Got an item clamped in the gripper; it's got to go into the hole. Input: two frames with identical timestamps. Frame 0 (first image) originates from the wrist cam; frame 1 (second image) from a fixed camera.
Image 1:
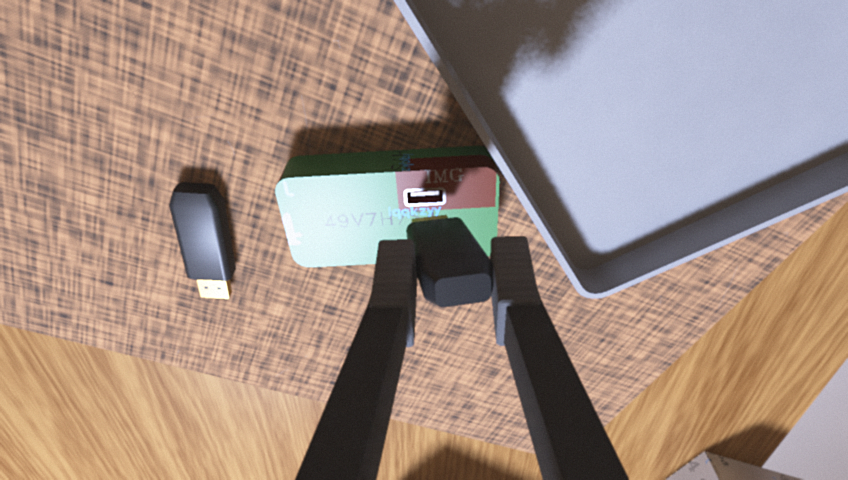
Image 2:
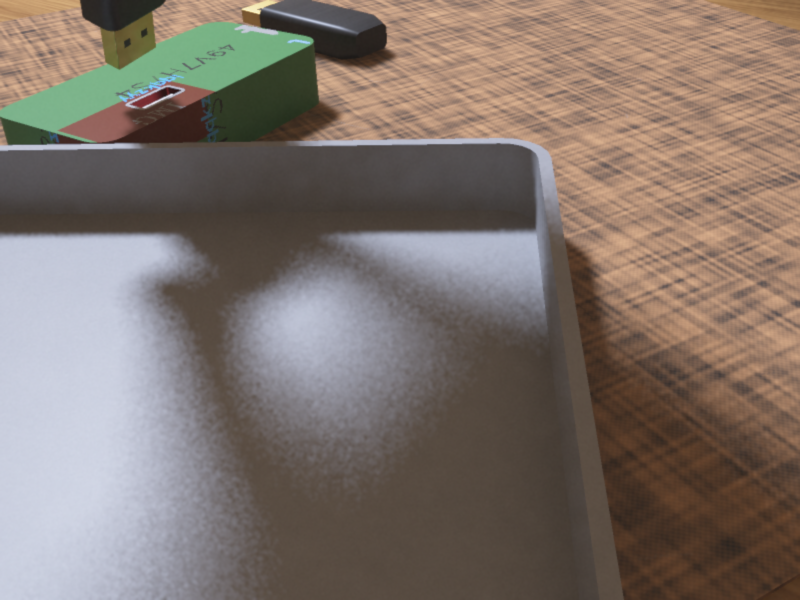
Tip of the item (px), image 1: (429, 222)
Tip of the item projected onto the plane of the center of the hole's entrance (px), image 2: (139, 96)

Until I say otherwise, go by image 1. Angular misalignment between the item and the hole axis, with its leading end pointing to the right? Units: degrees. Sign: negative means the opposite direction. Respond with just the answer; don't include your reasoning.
-8

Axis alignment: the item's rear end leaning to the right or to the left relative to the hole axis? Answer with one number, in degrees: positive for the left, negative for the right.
-8
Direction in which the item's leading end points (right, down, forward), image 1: [-0.14, -0.34, 0.93]
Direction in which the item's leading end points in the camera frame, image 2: [-0.10, 0.65, 0.75]
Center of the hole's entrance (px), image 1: (424, 197)
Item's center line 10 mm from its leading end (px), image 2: (126, 17)
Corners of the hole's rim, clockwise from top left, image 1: (406, 191), (442, 189), (443, 202), (407, 204)
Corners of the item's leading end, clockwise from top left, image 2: (104, 63), (142, 40), (156, 47), (119, 71)
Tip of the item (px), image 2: (131, 55)
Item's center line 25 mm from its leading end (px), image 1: (442, 249)
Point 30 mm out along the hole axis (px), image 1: (426, 248)
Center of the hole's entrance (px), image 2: (155, 97)

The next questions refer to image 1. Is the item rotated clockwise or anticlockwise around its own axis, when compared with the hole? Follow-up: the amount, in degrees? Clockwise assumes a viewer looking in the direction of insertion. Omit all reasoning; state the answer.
0°
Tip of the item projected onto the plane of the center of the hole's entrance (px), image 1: (428, 207)

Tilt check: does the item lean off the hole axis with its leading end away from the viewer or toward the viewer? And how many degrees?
15° away

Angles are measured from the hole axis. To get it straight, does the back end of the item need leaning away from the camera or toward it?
Away from the camera

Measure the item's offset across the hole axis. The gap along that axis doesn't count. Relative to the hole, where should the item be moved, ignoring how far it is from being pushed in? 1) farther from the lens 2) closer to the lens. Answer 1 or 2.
2

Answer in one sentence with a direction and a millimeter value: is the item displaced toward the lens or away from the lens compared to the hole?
It is displaced 4 mm away from the lens.
